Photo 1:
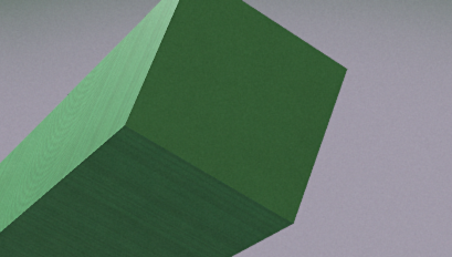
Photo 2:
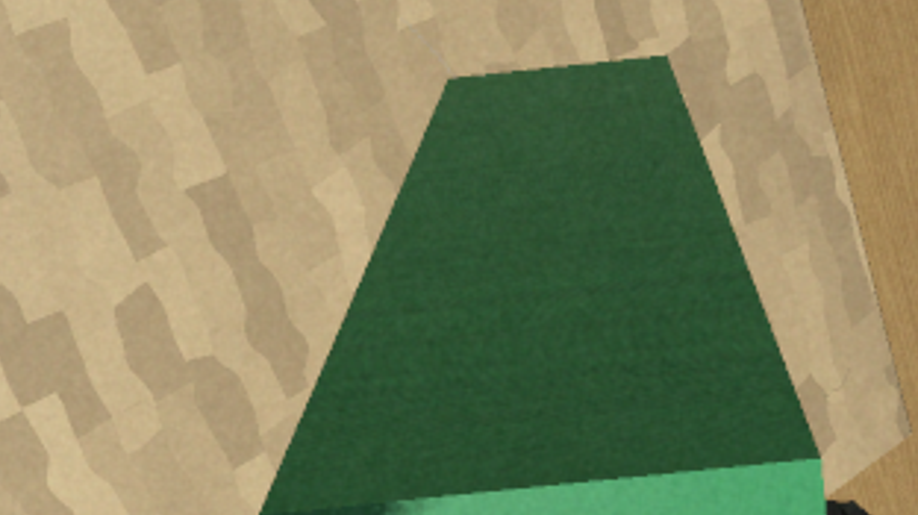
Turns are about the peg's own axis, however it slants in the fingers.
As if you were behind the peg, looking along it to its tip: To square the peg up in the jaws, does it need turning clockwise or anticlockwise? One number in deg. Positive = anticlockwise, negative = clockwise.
-6

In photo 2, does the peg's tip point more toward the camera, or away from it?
Away

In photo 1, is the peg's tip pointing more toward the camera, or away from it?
Toward

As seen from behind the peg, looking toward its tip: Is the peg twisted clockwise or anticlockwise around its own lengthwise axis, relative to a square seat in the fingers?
Anticlockwise
